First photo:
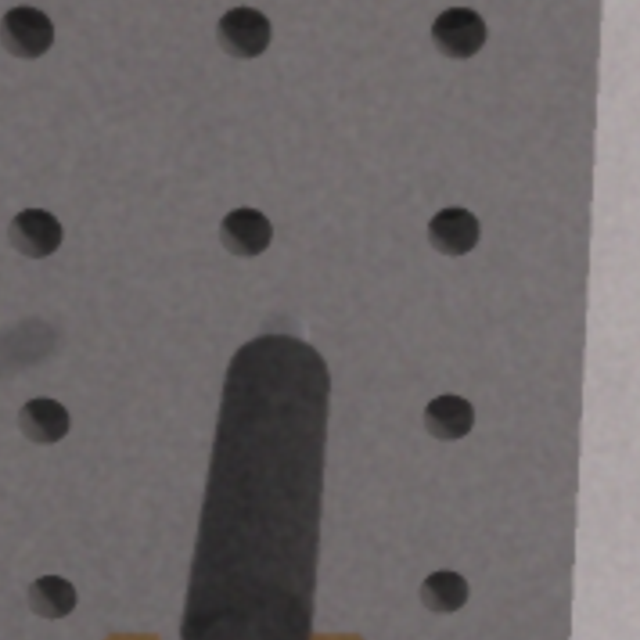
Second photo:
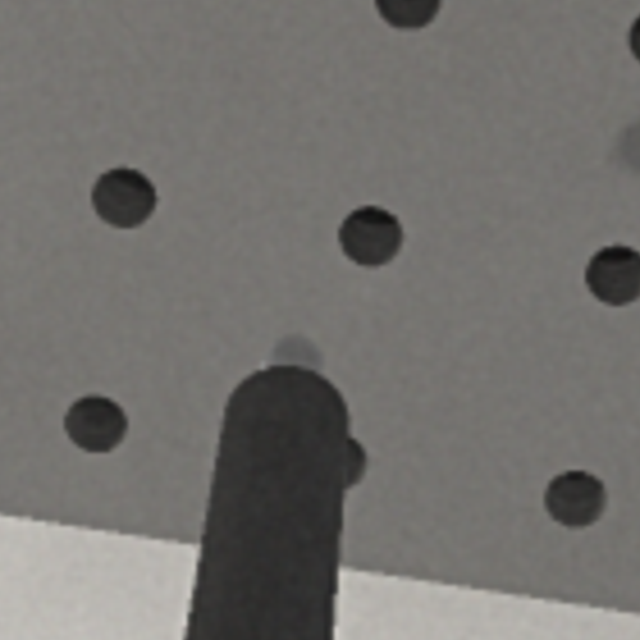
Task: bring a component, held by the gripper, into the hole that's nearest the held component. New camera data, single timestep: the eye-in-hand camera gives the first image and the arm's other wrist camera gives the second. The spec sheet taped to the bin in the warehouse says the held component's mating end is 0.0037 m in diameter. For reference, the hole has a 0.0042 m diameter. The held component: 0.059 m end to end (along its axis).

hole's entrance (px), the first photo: (245, 232)
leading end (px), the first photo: (283, 333)
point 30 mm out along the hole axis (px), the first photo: (233, 425)
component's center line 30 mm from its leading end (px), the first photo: (253, 573)
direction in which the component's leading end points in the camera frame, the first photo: [-0.01, -0.31, 0.95]
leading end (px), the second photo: (293, 363)
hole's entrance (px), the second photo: (371, 236)
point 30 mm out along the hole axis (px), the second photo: (332, 449)
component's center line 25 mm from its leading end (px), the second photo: (264, 597)
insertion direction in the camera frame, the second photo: [0.03, -0.28, 0.96]
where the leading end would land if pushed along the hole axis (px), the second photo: (322, 240)
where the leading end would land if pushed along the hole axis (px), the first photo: (285, 223)

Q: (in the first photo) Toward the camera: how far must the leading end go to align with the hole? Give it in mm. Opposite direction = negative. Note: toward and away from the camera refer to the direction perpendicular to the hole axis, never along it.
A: -0.9

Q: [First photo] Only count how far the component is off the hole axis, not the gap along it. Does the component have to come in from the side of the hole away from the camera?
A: No

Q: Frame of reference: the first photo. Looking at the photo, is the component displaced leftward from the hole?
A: No

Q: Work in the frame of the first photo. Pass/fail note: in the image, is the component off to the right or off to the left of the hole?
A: Off to the right

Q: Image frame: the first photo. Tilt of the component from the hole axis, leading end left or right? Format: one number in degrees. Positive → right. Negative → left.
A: 3

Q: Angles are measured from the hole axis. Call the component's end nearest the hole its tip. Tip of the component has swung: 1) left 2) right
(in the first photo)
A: 2

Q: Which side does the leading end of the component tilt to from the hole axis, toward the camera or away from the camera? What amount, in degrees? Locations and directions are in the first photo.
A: away, 1 degree
